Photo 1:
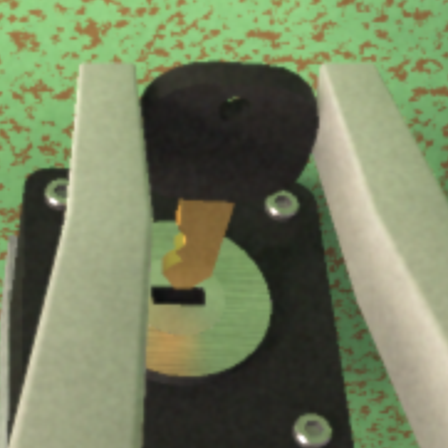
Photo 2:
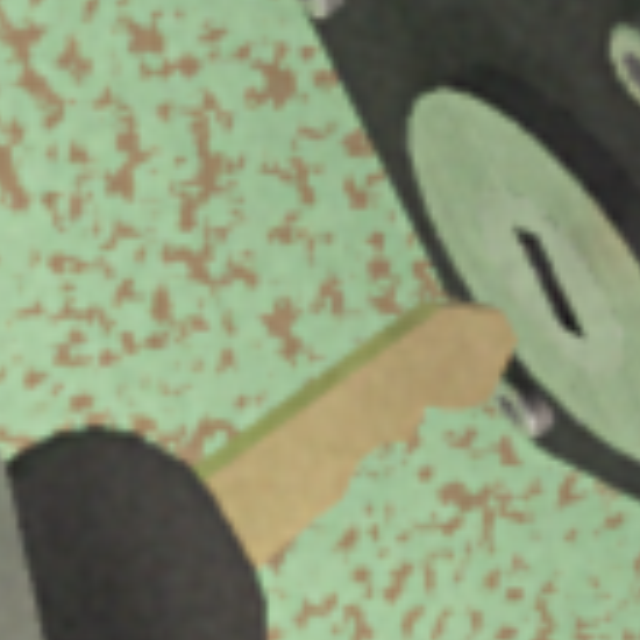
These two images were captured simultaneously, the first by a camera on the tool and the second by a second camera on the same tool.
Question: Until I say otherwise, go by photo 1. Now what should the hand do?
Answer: It's lined up and straight, so push it straight in.
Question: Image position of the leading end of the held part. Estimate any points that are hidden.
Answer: (181, 281)
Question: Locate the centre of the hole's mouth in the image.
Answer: (178, 295)
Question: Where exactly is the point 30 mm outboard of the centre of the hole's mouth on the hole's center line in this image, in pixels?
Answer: (219, 152)
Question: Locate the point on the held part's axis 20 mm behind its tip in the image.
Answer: (208, 186)
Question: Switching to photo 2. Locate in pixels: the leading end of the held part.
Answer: (500, 320)
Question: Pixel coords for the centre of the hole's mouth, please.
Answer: (549, 282)
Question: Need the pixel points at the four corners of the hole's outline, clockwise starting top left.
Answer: (510, 223), (538, 233), (588, 340), (561, 328)
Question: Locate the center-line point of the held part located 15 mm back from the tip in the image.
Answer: (283, 477)
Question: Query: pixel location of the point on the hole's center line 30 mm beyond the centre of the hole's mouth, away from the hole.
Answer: (118, 595)
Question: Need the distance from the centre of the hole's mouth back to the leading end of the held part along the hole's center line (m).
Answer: 0.004
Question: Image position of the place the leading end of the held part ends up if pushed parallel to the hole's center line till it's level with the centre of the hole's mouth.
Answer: (550, 283)
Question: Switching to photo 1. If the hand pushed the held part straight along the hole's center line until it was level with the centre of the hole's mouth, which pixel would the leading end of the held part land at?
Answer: (177, 295)
